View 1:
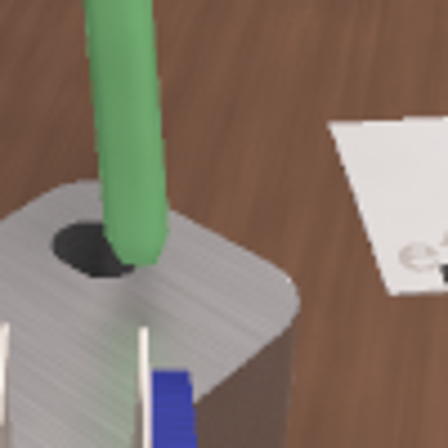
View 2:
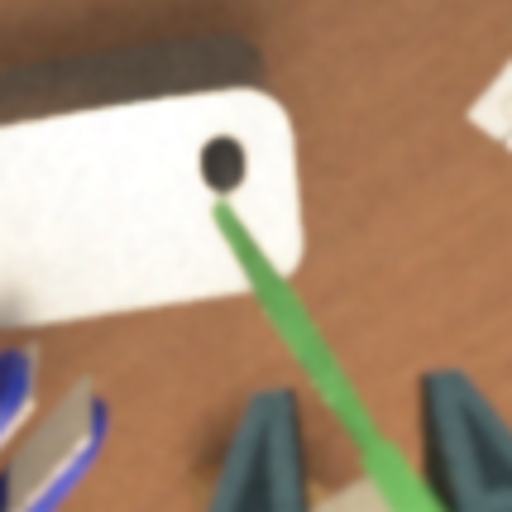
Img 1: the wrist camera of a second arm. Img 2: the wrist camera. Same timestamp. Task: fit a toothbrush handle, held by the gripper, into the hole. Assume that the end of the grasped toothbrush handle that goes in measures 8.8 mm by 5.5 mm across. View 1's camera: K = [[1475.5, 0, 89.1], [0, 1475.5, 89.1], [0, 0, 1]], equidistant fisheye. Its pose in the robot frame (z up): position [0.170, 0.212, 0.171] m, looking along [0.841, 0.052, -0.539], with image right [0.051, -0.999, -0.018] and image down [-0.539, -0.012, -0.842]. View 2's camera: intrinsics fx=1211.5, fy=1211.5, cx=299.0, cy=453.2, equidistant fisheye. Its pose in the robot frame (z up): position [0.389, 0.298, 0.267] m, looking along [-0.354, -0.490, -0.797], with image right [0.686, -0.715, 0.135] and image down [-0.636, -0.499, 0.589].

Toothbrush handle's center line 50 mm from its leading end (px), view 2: [268, 284]

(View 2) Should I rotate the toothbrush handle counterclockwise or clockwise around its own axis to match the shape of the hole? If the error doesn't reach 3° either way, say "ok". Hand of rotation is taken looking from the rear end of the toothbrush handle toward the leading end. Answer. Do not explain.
Clockwise

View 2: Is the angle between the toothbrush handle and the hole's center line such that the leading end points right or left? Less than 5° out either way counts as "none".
Left

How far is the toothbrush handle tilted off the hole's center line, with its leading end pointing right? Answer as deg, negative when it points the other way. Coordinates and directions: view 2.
-6.0
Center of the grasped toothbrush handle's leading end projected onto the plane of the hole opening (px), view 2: [220, 206]
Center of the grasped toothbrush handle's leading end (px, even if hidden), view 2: [222, 214]
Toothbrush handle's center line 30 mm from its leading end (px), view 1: [121, 49]

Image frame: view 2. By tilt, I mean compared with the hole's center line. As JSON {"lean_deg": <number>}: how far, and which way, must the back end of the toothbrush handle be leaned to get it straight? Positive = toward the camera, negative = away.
{"lean_deg": -10.5}

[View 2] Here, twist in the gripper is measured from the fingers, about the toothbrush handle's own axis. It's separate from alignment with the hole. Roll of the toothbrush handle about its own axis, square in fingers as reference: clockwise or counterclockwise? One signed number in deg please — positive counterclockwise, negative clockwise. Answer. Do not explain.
24.1

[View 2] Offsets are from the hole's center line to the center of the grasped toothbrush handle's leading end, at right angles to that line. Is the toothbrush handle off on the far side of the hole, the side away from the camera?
Yes

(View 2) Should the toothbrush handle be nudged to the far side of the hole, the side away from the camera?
No
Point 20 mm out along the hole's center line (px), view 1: [95, 131]
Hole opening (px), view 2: [222, 164]
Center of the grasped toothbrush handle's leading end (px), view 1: [139, 259]
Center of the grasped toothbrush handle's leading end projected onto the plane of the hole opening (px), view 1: [139, 282]
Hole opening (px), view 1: [97, 249]
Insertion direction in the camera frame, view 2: [-0.13, -0.59, 0.80]
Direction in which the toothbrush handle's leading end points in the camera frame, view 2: [-0.21, -0.41, 0.89]

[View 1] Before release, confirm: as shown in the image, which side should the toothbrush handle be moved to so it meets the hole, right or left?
Left

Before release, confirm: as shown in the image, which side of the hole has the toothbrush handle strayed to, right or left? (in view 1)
Right
